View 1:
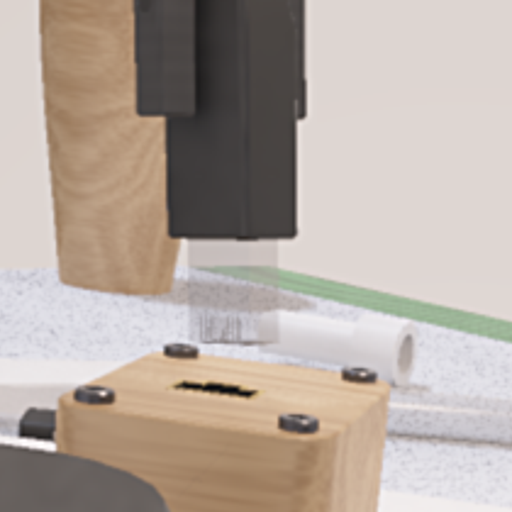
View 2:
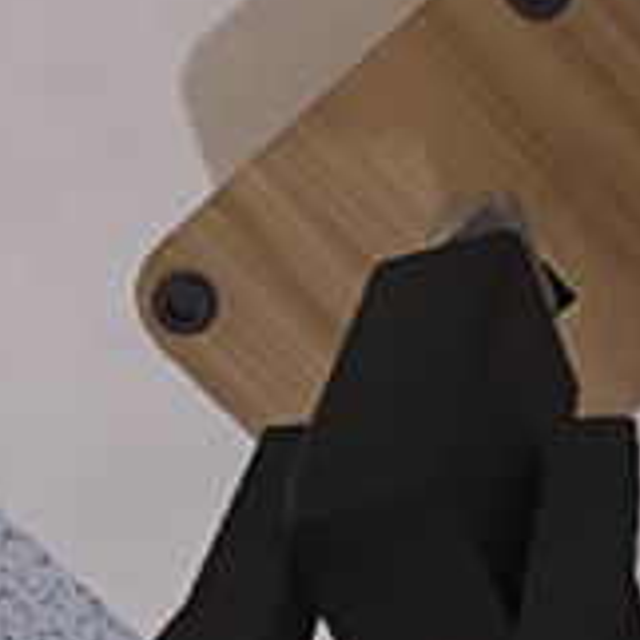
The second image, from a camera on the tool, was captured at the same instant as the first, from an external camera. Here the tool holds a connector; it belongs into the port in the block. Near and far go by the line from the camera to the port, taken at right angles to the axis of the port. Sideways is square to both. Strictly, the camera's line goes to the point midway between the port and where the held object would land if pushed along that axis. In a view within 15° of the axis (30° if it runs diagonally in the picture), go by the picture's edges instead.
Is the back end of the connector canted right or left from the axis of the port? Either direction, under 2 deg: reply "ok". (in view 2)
right

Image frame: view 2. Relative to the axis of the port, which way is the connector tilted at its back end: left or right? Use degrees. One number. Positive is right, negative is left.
+5

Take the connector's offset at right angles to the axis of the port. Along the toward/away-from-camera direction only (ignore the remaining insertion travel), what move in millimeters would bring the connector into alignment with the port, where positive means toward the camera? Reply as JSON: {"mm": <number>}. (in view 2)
{"mm": -4.4}

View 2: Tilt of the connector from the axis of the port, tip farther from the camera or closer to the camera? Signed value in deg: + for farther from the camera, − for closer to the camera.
-6

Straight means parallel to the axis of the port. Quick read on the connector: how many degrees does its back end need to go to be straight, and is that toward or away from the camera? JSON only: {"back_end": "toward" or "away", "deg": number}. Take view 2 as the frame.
{"back_end": "toward", "deg": 6}

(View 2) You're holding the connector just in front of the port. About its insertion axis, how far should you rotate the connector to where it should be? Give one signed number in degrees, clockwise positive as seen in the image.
-25°

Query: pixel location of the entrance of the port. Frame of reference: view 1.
(216, 389)

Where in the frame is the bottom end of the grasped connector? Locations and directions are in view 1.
(234, 342)

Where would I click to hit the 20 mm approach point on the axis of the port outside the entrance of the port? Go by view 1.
(226, 255)

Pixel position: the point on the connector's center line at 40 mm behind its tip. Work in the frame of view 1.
(229, 62)

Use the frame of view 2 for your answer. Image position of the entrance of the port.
(506, 274)

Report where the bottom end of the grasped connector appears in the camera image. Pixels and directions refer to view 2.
(498, 252)

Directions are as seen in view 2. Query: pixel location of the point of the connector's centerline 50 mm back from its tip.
(407, 597)

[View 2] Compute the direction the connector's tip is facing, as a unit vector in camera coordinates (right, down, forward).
[-0.04, -0.43, 0.90]

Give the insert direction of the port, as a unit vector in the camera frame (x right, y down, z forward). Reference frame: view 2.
[-0.01, -0.31, 0.95]

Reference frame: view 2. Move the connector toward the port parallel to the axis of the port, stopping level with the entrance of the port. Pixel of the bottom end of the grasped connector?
(511, 226)

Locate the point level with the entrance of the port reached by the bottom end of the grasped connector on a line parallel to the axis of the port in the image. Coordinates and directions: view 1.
(229, 396)

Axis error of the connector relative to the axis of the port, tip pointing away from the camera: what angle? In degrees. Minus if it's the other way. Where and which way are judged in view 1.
-5

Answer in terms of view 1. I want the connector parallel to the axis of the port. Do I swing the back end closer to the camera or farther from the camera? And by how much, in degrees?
closer, 5 deg

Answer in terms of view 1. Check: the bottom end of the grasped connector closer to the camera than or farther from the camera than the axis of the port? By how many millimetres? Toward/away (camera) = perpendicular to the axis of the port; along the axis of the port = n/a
closer, 4.1 mm
